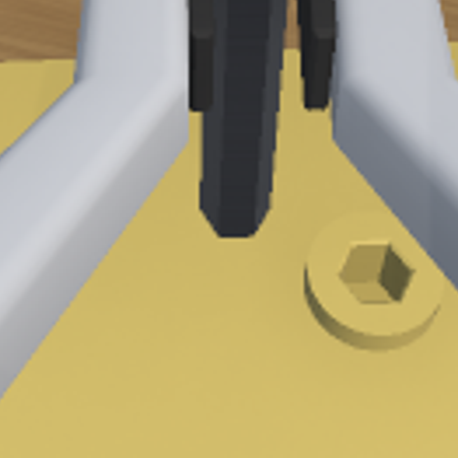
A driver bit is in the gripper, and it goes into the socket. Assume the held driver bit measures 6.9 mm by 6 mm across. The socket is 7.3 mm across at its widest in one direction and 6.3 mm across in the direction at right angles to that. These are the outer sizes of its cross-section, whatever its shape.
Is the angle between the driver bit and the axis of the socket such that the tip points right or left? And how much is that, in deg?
right, 2 deg
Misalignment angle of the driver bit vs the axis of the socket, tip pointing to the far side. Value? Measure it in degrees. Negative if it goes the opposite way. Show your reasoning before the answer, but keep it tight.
If it were straight, the driver bit would be seen about 30° from end-on
It's seen about 27° from end-on
Its rear end leans 30 - 27 = 3° to the near side, so its tip points to the far side
Answer: 3
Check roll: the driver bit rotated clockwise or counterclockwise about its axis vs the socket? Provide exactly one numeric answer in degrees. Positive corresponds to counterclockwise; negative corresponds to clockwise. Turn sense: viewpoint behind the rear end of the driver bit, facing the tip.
-4
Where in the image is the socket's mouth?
(375, 271)
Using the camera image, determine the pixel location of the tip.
(234, 210)
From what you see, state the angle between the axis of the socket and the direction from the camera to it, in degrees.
29 deg
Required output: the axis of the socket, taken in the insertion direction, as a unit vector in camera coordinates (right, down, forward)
[-0.03, 0.67, 0.74]
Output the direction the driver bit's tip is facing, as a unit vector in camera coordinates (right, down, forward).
[0.02, 0.64, 0.77]
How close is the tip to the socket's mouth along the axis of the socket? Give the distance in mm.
7.5 mm
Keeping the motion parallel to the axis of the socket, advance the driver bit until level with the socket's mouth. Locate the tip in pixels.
(229, 248)
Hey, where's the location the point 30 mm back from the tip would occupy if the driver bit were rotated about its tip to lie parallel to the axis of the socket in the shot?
(258, 31)
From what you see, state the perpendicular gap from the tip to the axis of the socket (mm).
14.7 mm
